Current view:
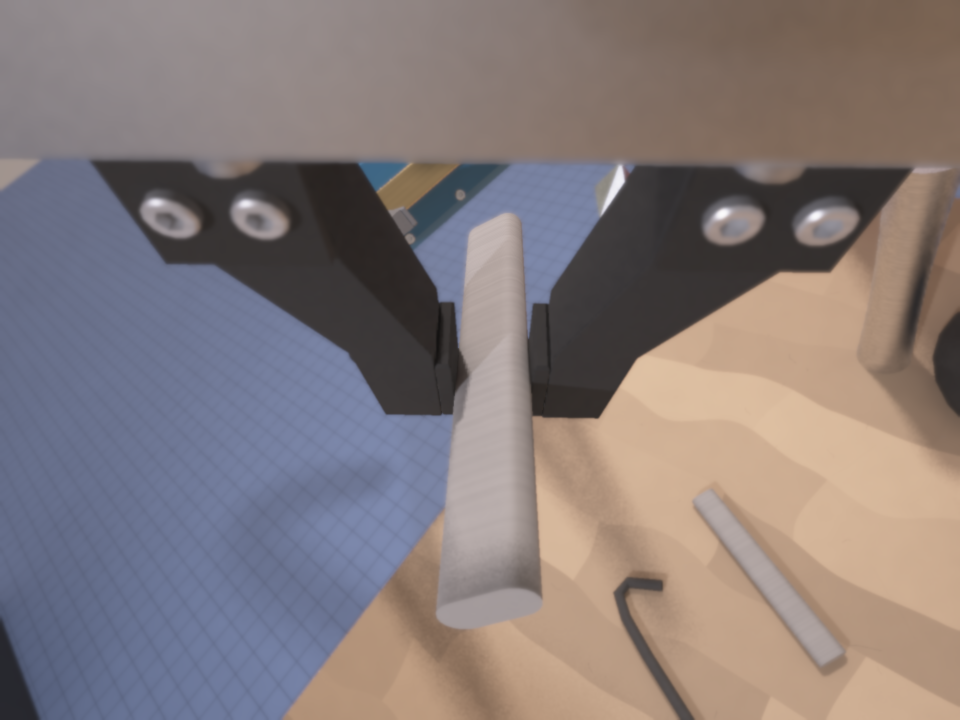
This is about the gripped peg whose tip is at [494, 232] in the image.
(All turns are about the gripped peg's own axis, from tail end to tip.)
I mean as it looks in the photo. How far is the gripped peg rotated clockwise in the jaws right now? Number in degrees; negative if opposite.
-29.6
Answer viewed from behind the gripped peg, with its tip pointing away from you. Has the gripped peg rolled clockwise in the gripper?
no
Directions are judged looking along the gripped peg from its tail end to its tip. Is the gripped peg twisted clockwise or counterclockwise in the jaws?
counterclockwise
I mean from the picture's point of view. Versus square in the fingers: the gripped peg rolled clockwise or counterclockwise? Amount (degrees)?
counterclockwise, 29.6 degrees
